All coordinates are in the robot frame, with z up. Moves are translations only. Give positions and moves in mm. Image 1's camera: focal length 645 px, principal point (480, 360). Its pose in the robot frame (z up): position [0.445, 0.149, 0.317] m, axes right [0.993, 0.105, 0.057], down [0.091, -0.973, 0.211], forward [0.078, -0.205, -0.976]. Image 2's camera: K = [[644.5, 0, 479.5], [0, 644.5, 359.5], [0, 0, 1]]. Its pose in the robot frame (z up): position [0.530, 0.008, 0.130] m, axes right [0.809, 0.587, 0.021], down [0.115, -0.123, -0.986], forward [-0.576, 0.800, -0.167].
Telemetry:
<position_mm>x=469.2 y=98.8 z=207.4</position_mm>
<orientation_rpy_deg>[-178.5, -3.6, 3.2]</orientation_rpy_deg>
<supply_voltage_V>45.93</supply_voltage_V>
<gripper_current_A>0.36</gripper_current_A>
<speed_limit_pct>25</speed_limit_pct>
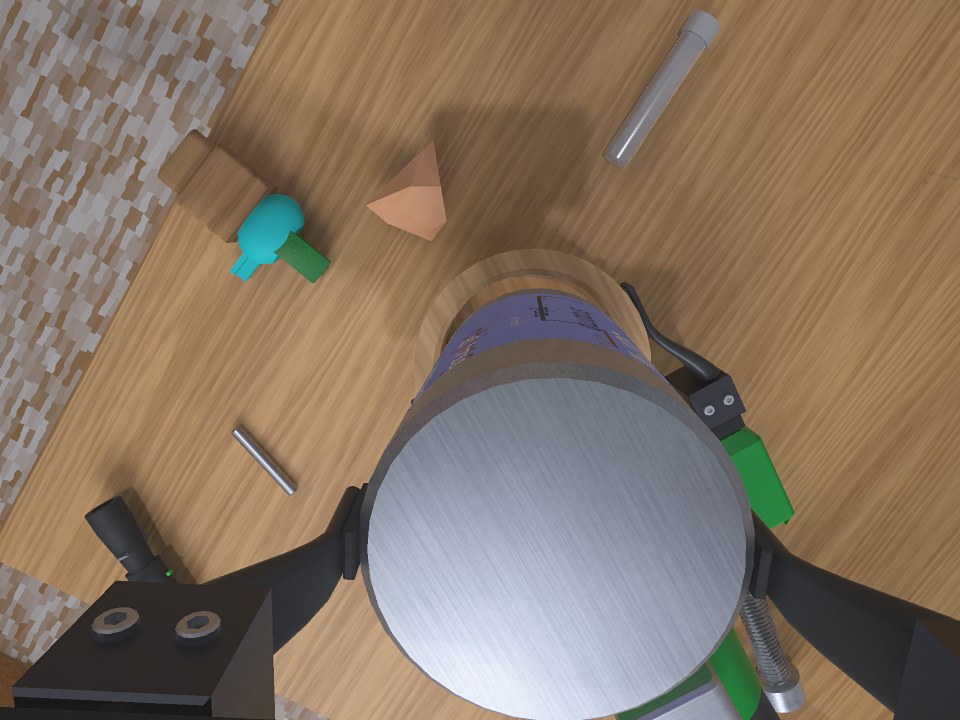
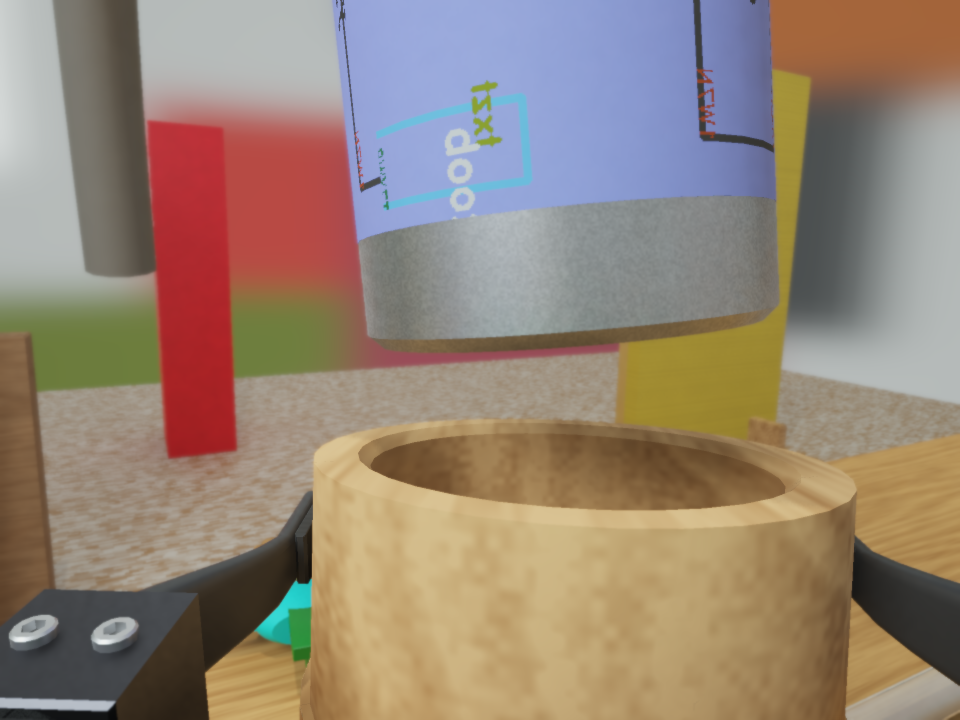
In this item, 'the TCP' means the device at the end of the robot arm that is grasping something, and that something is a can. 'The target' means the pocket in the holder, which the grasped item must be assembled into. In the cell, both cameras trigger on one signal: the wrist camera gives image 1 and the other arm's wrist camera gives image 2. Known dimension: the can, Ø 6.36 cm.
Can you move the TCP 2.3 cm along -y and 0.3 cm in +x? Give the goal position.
x=472.2 y=75.8 z=207.4
